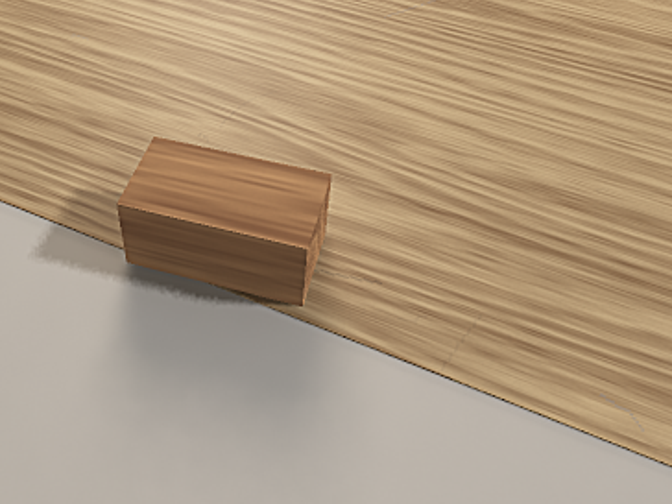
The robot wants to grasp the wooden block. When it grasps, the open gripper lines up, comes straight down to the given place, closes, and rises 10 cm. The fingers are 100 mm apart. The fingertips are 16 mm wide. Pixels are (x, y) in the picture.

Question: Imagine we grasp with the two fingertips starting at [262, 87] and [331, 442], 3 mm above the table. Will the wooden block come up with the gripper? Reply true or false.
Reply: true
